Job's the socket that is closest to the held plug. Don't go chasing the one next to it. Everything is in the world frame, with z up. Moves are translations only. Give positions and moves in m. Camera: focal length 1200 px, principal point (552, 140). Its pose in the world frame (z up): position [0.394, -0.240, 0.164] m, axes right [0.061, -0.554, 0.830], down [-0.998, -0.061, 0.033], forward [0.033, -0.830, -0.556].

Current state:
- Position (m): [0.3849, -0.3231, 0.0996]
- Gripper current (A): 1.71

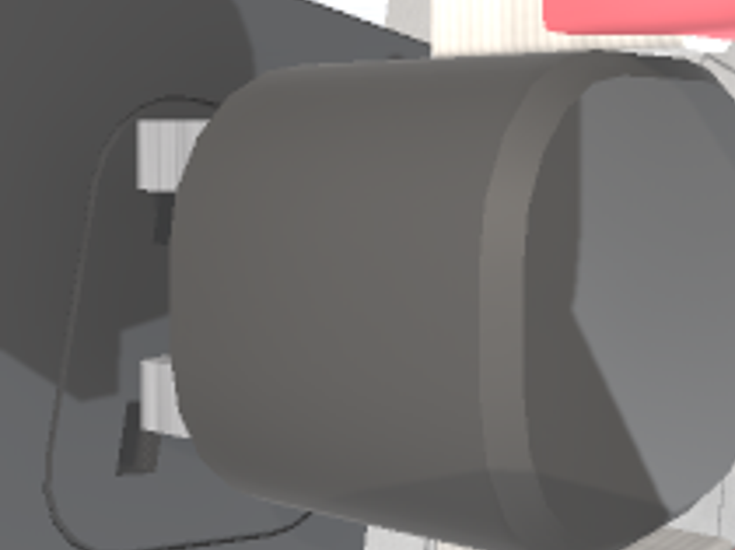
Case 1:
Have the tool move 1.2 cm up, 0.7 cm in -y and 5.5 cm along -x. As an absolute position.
[0.3299, -0.3301, 0.1116]
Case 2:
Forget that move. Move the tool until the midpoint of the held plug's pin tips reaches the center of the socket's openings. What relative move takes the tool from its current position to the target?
[-0.0070, -0.0035, -0.0031]
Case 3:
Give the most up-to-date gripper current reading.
1.71 A
